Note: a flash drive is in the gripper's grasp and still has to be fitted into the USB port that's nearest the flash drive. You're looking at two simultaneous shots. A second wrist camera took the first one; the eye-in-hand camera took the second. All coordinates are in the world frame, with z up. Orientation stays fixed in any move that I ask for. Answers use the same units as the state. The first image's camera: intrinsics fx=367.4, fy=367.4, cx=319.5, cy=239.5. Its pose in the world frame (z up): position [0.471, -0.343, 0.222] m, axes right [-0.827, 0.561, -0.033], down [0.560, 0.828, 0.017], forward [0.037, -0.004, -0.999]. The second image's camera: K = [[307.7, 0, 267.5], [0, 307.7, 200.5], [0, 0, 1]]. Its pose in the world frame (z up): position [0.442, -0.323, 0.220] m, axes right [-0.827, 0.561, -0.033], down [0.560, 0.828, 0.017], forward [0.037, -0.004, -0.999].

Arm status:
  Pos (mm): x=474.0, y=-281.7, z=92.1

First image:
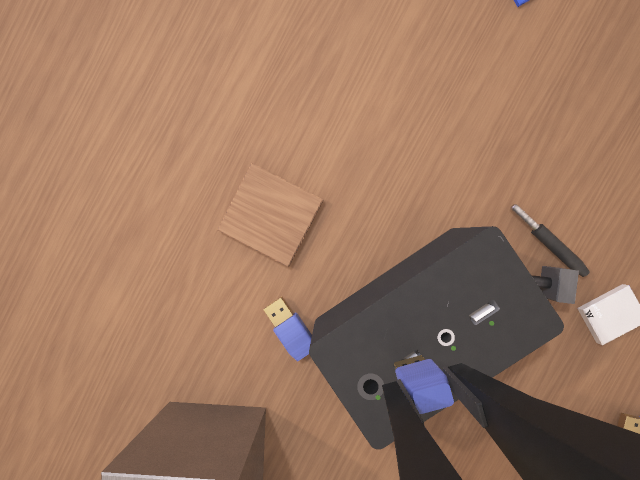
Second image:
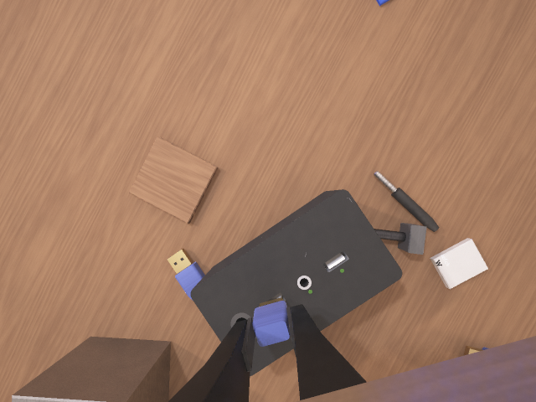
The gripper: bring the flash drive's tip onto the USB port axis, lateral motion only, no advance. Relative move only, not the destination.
x=0.0, y=0.8, z=0.0
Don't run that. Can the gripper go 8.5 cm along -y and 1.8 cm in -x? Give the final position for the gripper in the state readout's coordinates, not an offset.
x=456.0, y=-366.7, z=92.1
